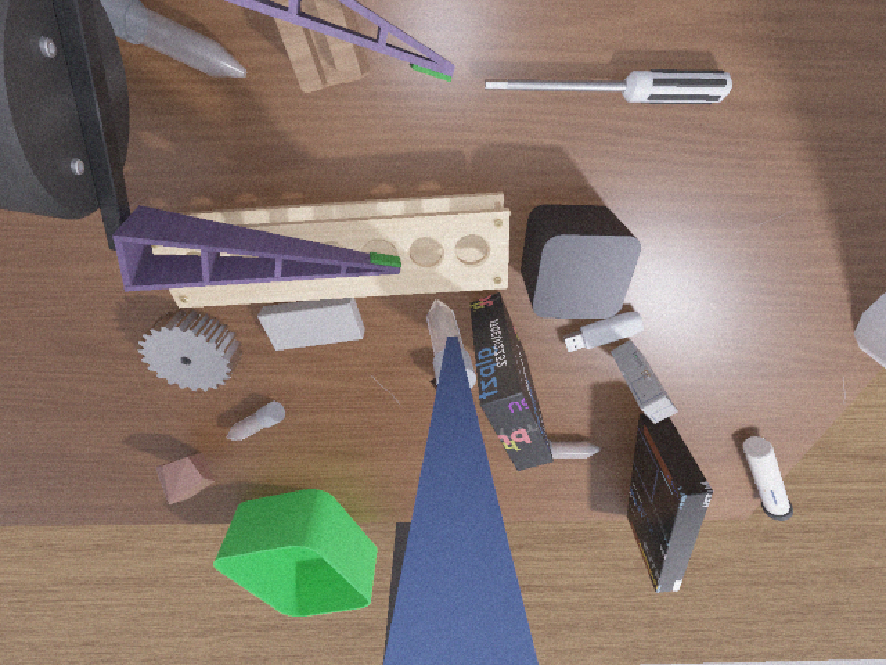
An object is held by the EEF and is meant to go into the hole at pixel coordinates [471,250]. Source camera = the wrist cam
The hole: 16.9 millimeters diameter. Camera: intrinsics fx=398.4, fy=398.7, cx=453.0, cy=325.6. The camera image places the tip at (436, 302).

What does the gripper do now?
Swing the object's rear end 9 degrees left and 4 degrees towards the camera, pivoting on its tip. Move the object 18.6 mm right and 19.1 mm towards the camera. Then guide it straight in.

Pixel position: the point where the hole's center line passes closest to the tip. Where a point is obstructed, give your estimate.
(473, 266)

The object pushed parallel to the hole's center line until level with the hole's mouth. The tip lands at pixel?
(437, 285)
